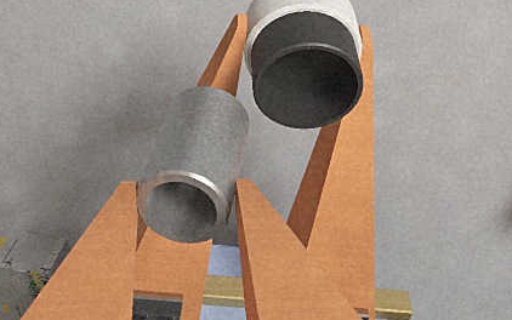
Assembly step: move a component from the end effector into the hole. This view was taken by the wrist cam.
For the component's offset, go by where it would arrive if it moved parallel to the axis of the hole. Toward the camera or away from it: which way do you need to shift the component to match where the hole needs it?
Away
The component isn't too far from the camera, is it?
No, it isn't.
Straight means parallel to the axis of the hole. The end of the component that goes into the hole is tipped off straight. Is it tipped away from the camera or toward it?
away
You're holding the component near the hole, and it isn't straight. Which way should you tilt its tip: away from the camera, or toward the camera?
toward
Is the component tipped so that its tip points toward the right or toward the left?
Its tip points toward the right.
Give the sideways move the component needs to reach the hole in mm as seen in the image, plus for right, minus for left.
+21.2 mm
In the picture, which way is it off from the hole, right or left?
left
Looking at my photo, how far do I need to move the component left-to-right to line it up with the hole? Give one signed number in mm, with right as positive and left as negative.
+21.2 mm
